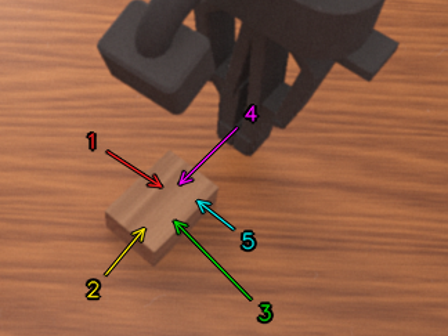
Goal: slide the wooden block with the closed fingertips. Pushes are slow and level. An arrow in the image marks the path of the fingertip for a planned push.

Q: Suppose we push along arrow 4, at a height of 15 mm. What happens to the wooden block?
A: It slides along with almost no turn.
